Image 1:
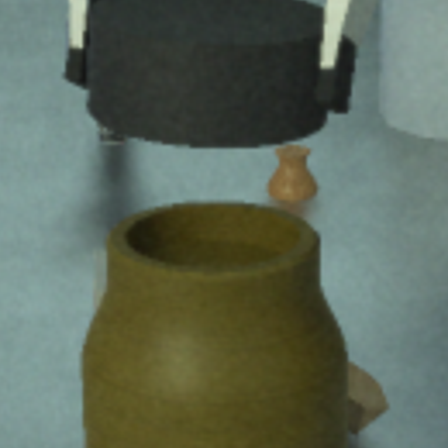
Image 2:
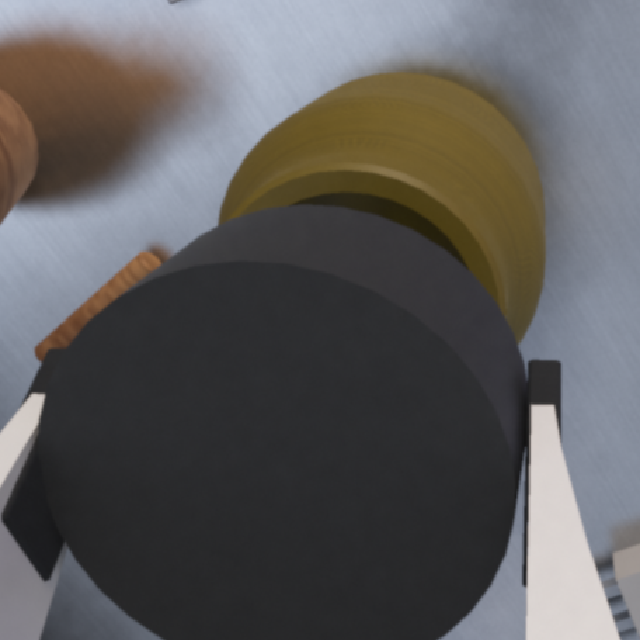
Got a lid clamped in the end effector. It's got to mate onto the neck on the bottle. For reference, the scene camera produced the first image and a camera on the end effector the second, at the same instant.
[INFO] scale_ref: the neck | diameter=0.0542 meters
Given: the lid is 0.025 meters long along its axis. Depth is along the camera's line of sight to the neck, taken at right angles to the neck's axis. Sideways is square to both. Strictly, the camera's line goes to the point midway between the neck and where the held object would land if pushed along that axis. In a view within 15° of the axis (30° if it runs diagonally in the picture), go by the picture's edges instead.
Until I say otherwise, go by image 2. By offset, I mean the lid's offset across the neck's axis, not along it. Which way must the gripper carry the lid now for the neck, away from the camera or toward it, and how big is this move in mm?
Toward the camera, 0.9 mm.
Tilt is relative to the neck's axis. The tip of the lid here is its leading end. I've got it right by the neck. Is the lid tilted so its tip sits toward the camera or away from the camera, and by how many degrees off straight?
Tip toward the camera, 2.6°
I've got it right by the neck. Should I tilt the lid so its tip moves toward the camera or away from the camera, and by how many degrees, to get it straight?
Tip away from the camera, 2.6°
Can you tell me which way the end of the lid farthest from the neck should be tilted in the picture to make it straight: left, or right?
Right
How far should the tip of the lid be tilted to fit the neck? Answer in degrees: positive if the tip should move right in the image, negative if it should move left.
-2.3°
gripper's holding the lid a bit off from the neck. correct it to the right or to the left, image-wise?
to the left
